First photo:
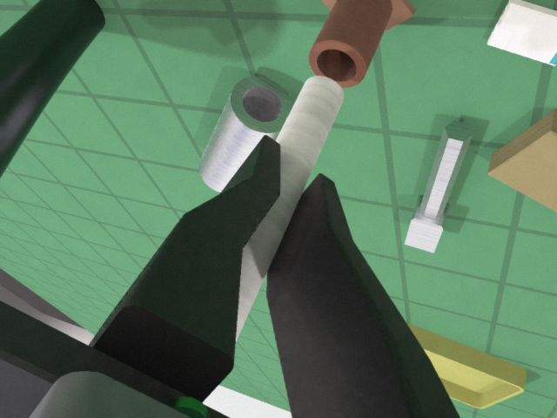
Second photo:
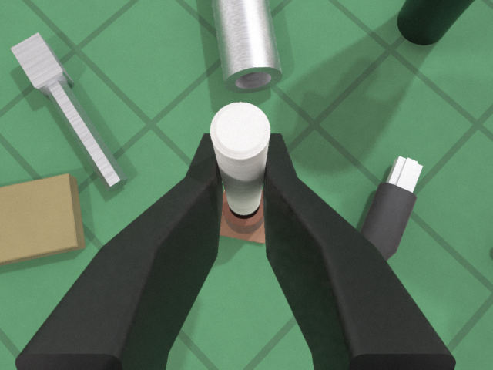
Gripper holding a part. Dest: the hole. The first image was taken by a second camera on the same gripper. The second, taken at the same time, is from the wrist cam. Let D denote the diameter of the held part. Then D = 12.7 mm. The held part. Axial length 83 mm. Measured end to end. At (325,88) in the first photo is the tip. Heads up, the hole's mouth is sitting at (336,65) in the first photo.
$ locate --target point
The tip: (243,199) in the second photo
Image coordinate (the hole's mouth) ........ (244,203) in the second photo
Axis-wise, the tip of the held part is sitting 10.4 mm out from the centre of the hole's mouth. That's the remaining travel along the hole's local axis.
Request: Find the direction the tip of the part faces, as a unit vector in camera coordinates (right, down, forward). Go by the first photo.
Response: [0.37, -0.80, 0.47]

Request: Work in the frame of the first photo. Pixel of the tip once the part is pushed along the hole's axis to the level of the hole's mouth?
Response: (336,65)

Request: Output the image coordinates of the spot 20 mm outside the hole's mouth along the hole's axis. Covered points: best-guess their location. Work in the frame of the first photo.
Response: (314,111)

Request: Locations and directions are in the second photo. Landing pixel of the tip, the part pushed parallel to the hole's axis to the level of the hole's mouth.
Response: (244,203)

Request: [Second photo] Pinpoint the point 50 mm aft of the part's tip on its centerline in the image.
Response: (242,167)

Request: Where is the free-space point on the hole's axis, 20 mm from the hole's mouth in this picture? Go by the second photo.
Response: (243,194)

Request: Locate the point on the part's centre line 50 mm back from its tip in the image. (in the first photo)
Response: (260,224)

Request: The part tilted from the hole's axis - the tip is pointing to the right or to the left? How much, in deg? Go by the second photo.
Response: 0°
